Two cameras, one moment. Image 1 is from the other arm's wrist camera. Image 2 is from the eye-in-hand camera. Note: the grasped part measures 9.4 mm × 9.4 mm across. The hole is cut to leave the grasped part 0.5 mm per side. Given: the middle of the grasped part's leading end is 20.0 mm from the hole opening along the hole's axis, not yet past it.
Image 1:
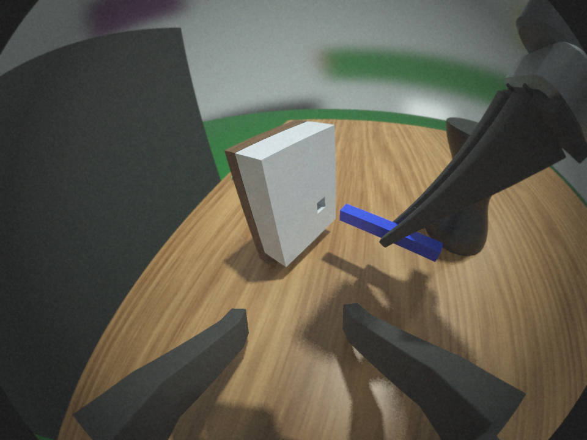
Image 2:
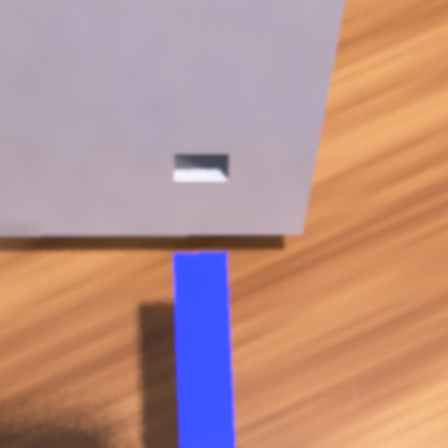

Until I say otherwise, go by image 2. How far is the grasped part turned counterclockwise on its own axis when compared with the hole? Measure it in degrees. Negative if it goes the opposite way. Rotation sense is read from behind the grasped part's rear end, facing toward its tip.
-1
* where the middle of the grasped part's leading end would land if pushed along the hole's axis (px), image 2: [200, 162]
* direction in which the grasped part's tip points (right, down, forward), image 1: [-0.77, -0.36, 0.53]
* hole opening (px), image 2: [201, 168]
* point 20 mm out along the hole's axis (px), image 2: [200, 267]
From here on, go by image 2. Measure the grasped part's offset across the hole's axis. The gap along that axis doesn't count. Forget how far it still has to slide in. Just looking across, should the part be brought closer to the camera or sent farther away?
farther away
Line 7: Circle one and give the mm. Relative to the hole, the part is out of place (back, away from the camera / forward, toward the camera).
Forward, toward the camera, 2 mm
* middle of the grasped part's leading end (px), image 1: [342, 211]
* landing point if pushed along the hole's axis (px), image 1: [321, 203]
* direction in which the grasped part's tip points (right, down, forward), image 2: [-0.04, -0.98, 0.18]
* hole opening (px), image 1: [321, 205]
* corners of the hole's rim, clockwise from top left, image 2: [171, 154], [229, 153], [228, 181], [174, 181]
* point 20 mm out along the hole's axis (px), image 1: [342, 214]
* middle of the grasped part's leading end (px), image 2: [200, 263]
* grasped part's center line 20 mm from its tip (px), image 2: [204, 368]
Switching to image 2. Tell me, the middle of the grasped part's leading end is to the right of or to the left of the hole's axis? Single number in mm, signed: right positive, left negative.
0
